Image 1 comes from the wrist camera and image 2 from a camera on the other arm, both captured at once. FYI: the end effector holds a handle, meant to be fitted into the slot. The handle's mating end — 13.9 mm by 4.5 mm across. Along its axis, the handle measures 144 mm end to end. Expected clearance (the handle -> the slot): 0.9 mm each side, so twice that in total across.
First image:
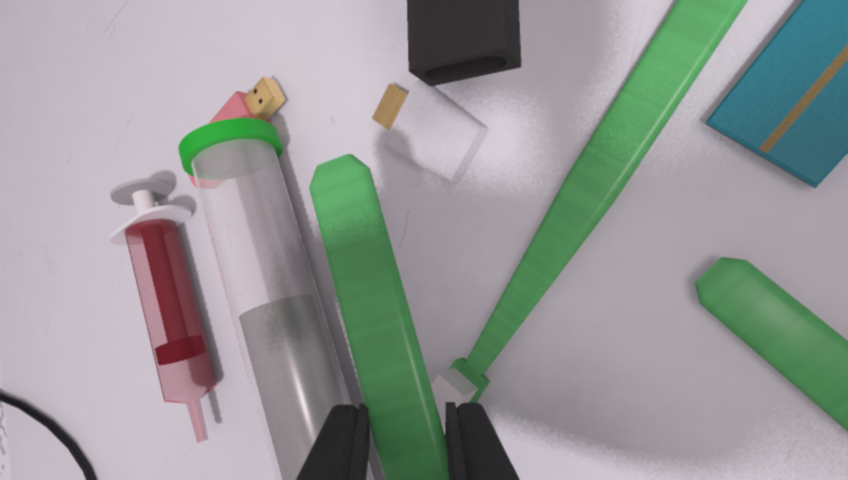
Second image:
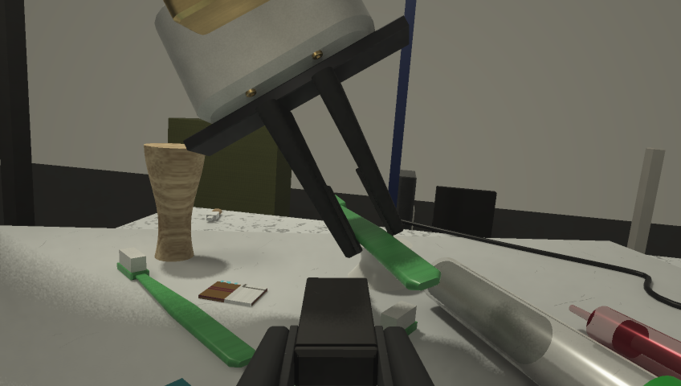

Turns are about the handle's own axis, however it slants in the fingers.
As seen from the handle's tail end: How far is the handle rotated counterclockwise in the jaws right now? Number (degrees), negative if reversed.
16.9
